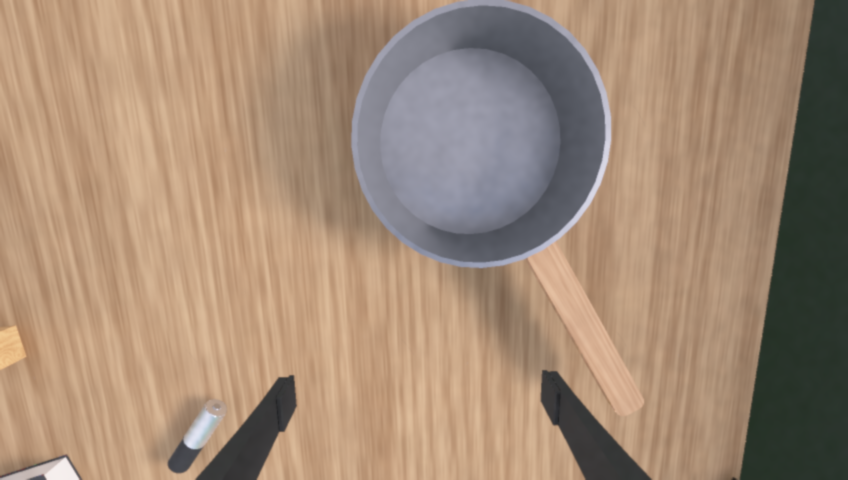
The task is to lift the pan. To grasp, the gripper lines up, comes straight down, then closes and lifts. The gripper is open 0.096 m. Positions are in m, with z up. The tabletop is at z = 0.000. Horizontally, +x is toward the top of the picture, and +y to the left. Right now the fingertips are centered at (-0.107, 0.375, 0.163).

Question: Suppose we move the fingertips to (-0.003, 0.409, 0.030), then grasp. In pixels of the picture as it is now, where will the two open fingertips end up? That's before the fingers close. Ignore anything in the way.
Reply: (294, 134) and (437, 133)

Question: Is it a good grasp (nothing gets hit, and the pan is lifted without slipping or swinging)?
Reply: No.

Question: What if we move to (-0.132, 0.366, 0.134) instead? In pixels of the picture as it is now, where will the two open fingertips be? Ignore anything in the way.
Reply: (335, 401) and (535, 397)

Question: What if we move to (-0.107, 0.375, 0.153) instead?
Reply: (303, 376) and (533, 371)
